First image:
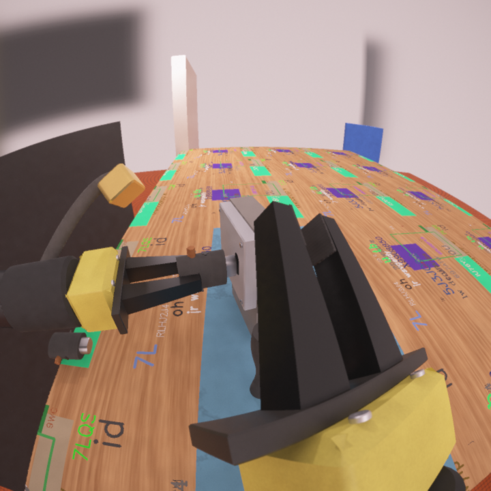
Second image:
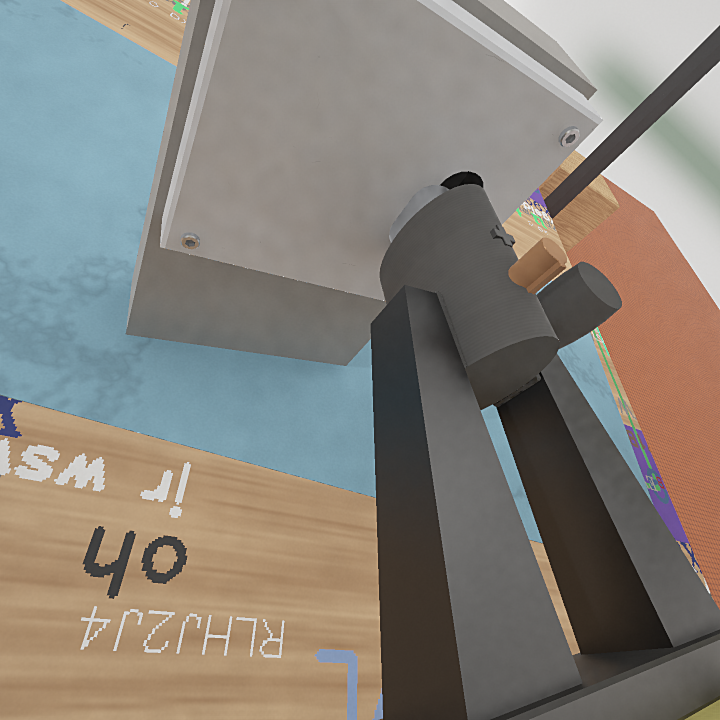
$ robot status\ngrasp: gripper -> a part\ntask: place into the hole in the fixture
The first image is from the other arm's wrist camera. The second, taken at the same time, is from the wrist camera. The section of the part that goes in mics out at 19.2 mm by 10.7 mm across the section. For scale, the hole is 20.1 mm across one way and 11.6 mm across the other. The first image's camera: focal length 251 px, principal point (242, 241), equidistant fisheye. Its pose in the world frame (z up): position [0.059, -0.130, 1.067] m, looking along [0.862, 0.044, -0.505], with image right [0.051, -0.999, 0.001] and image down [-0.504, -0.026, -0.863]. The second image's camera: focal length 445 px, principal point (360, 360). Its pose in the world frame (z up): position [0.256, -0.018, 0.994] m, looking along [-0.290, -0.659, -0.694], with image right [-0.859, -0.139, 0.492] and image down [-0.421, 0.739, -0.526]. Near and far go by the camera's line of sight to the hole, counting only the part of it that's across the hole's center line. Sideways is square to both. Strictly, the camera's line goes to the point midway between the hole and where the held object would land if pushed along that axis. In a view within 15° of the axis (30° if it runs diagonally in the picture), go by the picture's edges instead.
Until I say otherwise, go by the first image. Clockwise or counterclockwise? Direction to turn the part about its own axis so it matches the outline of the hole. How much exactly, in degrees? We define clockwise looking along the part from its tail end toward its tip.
0°
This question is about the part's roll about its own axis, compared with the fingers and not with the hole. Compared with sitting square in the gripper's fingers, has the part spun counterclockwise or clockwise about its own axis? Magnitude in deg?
0°
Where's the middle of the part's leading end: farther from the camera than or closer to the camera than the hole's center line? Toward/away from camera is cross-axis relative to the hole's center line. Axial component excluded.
Farther
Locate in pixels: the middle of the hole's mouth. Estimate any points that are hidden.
(236, 263)
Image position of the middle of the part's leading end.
(235, 265)
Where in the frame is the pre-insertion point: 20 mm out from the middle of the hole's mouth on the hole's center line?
(212, 268)
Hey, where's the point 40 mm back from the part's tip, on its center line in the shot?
(187, 273)
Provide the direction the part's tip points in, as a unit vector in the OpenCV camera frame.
[0.95, -0.15, 0.26]
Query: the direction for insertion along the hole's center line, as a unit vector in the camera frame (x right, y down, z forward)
[0.95, -0.15, 0.26]
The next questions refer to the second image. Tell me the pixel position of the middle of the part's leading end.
(419, 216)
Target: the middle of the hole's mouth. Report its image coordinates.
(447, 207)
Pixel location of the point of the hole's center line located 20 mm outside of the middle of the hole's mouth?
(472, 269)
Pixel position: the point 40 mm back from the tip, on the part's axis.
(470, 356)
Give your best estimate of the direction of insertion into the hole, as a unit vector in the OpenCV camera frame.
[-0.17, -0.84, 0.51]
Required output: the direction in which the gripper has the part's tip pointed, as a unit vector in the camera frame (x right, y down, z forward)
[-0.17, -0.84, 0.51]
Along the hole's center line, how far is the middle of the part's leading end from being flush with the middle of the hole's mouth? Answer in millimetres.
0.2 mm
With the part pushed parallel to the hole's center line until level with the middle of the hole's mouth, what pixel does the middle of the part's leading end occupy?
(419, 216)
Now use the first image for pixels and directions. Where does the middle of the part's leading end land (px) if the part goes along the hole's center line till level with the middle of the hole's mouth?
(235, 265)
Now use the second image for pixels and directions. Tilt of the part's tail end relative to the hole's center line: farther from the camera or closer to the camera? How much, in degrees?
0°
